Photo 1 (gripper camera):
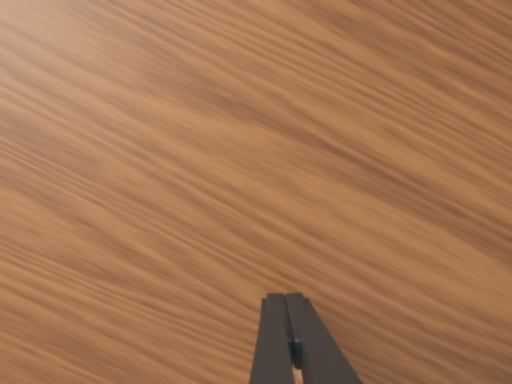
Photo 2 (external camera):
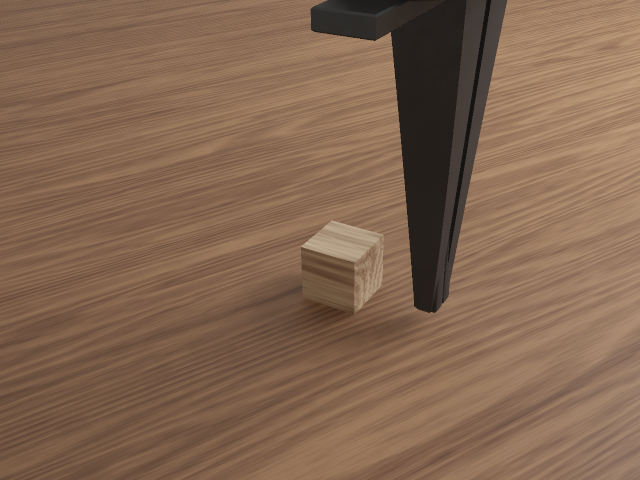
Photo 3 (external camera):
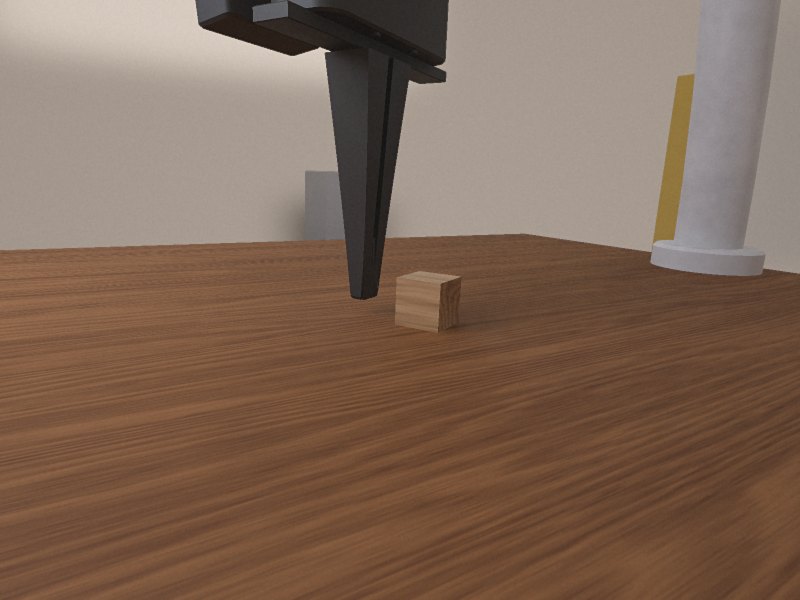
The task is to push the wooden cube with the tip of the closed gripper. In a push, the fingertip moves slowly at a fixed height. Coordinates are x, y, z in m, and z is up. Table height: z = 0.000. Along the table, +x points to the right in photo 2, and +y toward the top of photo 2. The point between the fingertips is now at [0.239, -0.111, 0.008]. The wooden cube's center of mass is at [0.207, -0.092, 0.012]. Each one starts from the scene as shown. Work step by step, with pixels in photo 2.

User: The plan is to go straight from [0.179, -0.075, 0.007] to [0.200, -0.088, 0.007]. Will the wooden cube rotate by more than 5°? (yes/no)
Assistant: Center of mass: [342, 266]
Path: [273, 255] to [325, 271]
The line of the push goes through the center of mass.
That leaves almost no lever to turn it.
Answer: no

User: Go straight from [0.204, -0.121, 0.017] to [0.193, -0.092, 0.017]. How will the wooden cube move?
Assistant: Center of mass: [342, 266]
Path: [336, 299] to [307, 255]
Looking along the push, its line passes 0.013 m left of the center of mass.
Pushing on the left turns it clockwise.
Answer: It slides, and turns clockwise by about 25° (seen from above).

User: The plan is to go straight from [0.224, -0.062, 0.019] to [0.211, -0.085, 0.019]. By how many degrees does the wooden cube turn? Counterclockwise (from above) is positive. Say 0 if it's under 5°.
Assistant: Center of mass: [342, 266]
Path: [383, 213] to [352, 241]
The line of the push goes through the center of mass.
That leaves almost no lever to turn it.
Answer: 0

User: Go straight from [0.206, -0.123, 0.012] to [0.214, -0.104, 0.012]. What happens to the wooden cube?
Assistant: Center of mass: [342, 266]
Path: [344, 313] to [362, 282]
Looking along the push, its line passes 0.011 m right of the center of mass.
Pushing on the right turns it counterclockwise.
Answer: It slides, and turns counterclockwise by about 35° (seen from above).

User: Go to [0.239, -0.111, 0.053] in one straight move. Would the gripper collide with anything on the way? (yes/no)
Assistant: Path of the gripper's tip: [431, 301] to [438, 193]
Height above the table: 0.008 m to 0.053 m
Nothing is in the way.
Answer: no

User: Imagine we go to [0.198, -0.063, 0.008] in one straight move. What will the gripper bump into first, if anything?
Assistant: Path of the gripper's tip: [431, 301] to [320, 237]
Height above the table: 0.008 m to 0.008 m
After 0.022 m, a finger hits the wooden cube at [383, 234].
Answer: The wooden cube
